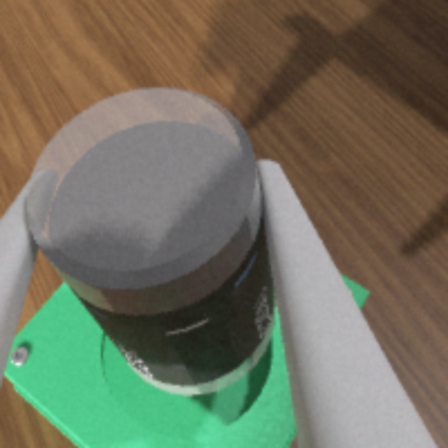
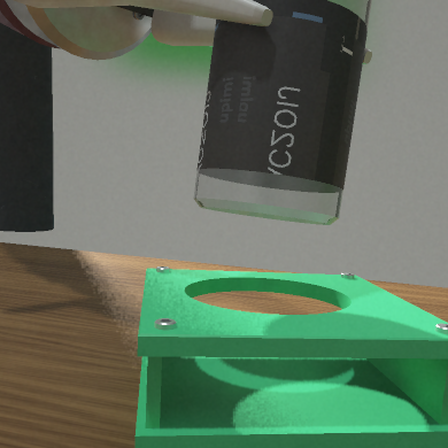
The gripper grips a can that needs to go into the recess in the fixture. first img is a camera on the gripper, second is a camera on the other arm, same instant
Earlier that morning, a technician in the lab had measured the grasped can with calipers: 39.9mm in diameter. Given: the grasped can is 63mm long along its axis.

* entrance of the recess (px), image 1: (187, 340)
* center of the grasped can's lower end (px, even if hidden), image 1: (195, 309)
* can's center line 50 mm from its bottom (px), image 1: (153, 208)
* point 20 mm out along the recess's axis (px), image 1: (183, 312)
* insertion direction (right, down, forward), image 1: [0.03, 0.67, 0.74]
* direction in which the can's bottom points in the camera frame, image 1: [0.15, 0.65, 0.75]
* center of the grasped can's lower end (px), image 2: (264, 216)
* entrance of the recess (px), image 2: (267, 293)
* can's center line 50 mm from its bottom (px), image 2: (290, 29)
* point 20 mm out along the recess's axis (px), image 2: (272, 223)
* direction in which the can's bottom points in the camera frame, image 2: [-0.14, 0.99, 0.08]
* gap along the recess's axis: 22.0 mm
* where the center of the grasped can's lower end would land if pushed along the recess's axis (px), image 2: (259, 294)
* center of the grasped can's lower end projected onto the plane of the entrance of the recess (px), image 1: (198, 341)
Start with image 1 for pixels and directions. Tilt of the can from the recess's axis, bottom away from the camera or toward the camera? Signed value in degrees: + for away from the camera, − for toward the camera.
0.1
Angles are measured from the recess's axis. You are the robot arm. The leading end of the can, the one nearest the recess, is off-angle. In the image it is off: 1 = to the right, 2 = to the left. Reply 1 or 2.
1
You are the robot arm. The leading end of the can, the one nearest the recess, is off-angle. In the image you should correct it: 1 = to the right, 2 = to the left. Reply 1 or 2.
2
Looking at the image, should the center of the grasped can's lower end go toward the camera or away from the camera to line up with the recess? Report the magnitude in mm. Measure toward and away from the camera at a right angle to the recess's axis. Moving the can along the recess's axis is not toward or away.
away, 0.5 mm
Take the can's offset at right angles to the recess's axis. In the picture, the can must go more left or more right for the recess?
More left
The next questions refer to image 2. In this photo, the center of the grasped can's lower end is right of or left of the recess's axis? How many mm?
left, 2.2 mm
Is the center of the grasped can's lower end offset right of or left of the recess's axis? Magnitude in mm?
left, 2.2 mm
